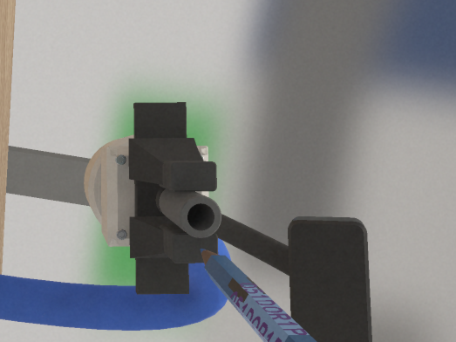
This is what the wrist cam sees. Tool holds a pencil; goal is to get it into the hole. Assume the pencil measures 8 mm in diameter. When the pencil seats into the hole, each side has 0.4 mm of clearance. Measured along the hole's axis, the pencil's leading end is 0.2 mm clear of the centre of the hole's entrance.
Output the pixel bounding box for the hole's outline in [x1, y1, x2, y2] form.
[187, 203, 214, 230]

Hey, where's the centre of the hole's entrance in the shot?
[200, 217]

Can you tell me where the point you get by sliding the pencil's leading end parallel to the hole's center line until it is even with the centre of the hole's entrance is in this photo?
[201, 249]

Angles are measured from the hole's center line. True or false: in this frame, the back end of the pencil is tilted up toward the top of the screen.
False

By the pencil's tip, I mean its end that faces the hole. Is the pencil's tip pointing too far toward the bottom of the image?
No

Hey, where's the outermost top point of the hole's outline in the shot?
[200, 203]

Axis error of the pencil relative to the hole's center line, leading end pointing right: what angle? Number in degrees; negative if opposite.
0

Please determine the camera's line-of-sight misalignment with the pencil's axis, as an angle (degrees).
21 degrees

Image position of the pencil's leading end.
[201, 249]

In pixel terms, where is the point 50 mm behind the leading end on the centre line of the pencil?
[257, 308]

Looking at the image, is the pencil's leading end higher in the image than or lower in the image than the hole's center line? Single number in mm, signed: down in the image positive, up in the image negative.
10.4

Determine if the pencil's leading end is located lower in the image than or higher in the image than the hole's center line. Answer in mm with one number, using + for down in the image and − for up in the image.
10.4
